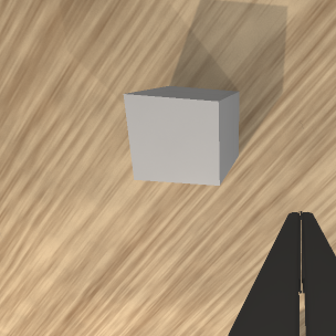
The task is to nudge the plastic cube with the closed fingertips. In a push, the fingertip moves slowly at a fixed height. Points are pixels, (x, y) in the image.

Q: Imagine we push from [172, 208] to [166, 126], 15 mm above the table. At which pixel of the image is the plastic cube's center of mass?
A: [192, 131]

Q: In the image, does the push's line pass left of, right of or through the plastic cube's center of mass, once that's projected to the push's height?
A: Left of it

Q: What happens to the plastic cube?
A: It slides, and turns clockwise by about 25° (seen from above).
